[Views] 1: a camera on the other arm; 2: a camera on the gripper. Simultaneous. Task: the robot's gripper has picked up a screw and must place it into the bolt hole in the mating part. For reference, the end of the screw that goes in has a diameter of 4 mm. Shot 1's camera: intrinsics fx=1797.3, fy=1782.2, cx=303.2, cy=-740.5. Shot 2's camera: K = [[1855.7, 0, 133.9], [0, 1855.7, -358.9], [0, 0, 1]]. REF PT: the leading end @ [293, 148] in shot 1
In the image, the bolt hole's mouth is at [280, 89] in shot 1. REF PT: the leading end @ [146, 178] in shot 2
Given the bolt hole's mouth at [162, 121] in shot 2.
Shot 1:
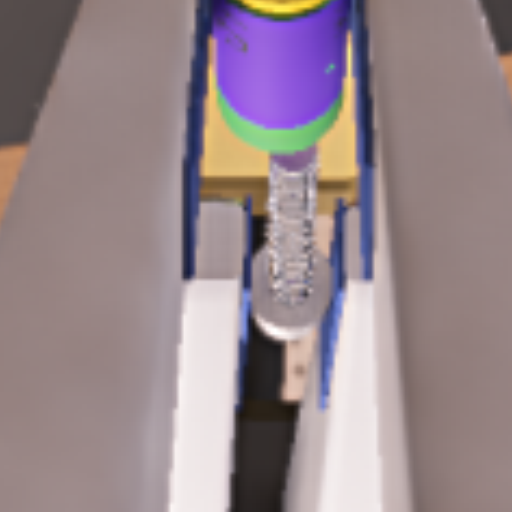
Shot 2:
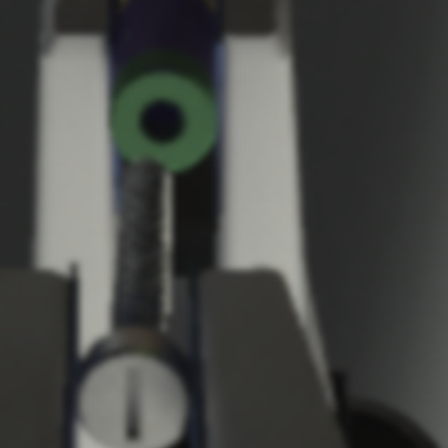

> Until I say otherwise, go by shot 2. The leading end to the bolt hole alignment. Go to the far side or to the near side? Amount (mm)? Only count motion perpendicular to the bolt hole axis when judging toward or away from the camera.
0.0 mm
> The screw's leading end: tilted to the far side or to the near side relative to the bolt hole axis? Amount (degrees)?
0°
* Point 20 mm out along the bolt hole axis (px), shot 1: [279, 198]
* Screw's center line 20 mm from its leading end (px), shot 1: [291, 247]
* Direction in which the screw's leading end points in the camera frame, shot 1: [0.01, -0.75, -0.66]
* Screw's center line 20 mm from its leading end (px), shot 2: [138, 313]
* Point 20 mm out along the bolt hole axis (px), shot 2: [157, 238]
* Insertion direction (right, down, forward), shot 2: [0.03, -0.18, 0.98]
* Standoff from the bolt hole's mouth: 10.6 mm
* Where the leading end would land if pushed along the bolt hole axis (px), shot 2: [150, 120]
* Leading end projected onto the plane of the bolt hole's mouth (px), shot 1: [295, 88]
